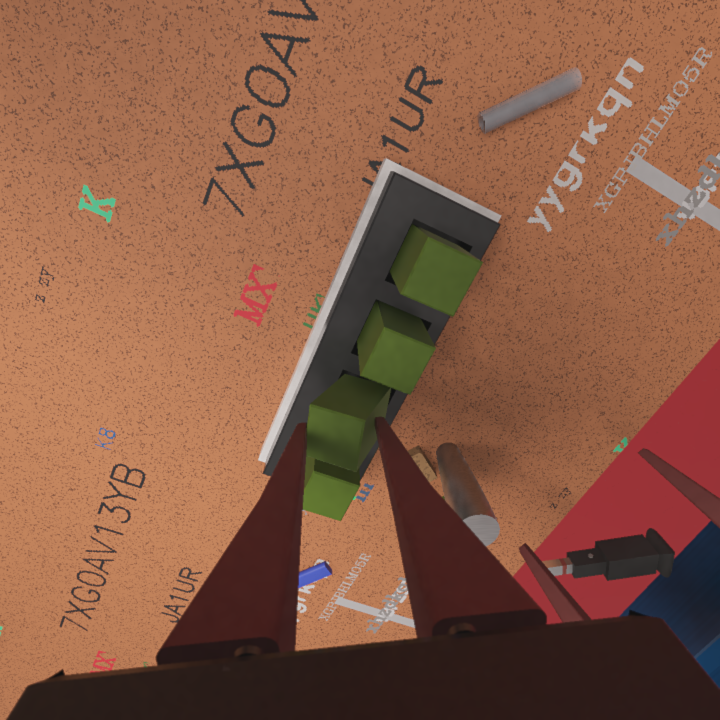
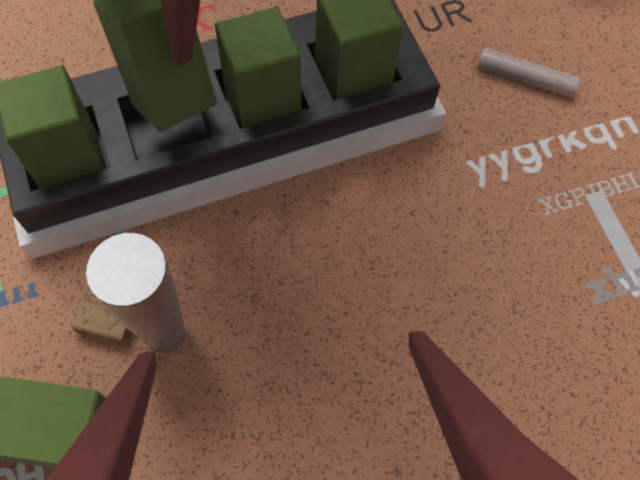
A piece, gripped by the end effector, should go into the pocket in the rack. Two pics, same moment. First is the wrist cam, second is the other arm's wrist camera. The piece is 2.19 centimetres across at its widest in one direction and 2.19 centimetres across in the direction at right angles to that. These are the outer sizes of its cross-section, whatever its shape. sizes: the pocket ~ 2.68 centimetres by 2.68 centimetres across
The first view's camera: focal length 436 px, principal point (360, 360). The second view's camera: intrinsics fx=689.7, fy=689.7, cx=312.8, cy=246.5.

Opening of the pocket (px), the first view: (358, 403)
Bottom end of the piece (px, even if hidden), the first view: (364, 401)
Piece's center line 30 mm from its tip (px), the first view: (340, 429)
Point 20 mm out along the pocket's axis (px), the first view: (359, 426)
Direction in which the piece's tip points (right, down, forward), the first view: [0.31, -0.26, 0.91]
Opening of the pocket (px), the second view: (164, 117)
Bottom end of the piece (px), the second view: (174, 106)
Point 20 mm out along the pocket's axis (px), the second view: (152, 81)
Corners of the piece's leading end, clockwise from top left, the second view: (135, 106), (187, 81), (215, 105), (161, 132)
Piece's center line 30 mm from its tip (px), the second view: (147, 24)
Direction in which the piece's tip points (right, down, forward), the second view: [0.14, 0.69, 0.71]
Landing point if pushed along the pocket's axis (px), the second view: (177, 115)
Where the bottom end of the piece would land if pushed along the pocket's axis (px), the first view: (363, 396)
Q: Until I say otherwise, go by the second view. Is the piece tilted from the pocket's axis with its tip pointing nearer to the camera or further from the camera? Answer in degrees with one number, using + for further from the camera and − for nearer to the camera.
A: -21.7
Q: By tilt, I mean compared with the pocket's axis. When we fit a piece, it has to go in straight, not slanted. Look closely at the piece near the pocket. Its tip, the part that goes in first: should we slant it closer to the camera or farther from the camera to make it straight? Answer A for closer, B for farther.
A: B
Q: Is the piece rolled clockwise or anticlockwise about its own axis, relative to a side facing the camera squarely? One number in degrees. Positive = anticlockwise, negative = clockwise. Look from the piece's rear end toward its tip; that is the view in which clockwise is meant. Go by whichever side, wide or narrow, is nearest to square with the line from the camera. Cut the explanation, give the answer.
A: 16.6
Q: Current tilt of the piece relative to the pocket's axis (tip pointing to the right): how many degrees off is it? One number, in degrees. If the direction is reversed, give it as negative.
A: 2.3
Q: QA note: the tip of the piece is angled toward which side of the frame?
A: Right
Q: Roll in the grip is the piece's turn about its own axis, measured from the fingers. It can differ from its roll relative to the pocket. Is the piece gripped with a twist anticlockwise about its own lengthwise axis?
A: No
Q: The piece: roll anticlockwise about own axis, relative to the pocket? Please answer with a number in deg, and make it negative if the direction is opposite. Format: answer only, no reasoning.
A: 15.6
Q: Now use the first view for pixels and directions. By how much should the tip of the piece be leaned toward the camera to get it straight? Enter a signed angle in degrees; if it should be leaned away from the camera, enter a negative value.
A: 9.4°
